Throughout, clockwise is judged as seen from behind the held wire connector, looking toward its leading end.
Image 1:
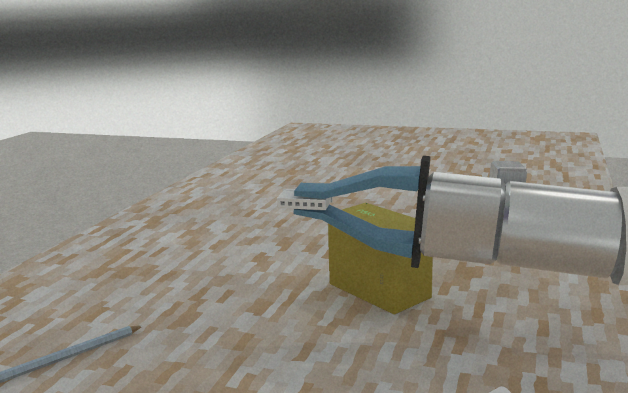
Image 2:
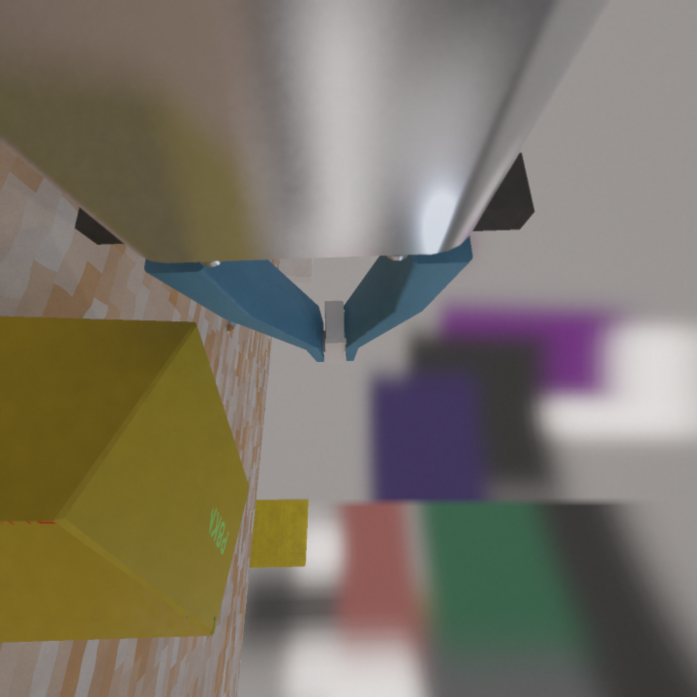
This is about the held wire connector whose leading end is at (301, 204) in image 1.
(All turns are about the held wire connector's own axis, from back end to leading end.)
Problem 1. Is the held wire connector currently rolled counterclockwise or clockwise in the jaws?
Clockwise
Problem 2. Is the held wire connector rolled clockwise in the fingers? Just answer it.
Yes
